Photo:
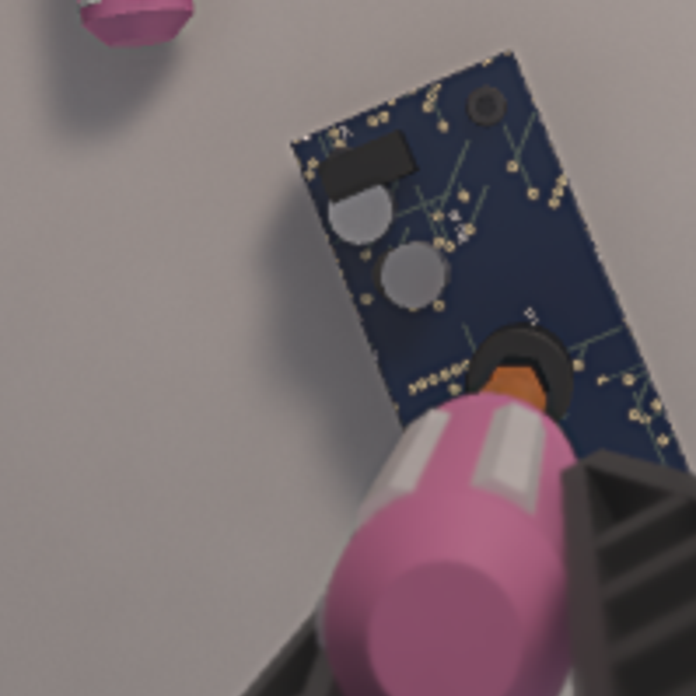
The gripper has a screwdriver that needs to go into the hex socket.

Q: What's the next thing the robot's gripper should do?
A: Roll the screwdriver 5° clockwise, as seen from its rear end. Then guide it straight in.
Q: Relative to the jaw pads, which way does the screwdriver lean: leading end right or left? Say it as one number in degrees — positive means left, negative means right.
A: 0
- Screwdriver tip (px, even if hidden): (513, 395)
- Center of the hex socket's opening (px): (518, 384)
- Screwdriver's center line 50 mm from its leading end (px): (484, 500)
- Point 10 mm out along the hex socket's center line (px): (513, 395)
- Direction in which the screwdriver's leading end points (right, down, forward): [0.07, 0.12, 0.99]
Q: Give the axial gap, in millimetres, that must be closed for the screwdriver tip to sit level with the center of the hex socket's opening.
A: Can't tell exactly when looking along the axis: roughly 0 to 18 mm. A look from the side would help.
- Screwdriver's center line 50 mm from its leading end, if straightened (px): (476, 480)
